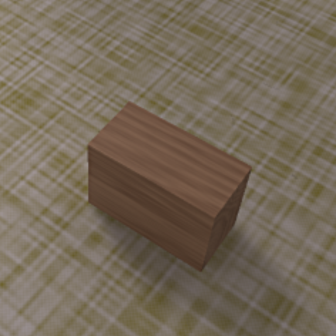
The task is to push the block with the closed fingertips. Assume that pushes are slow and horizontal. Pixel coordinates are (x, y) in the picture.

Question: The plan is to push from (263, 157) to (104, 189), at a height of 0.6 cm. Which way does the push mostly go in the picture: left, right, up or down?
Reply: left

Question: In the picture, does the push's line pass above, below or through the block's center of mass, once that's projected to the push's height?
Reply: Above it

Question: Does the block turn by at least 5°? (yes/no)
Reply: yes
